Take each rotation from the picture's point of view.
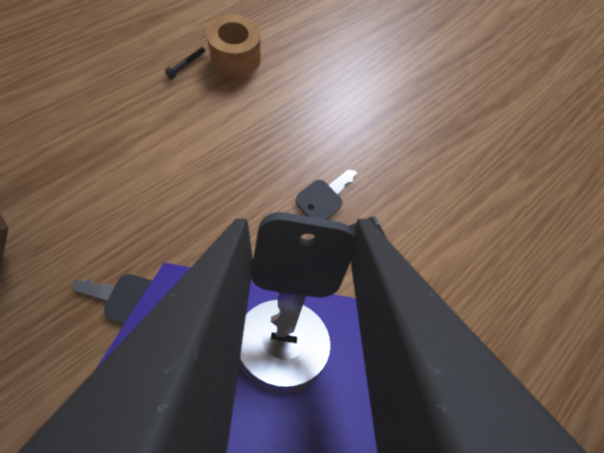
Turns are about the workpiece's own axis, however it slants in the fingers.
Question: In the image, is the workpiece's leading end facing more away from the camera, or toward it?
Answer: Away
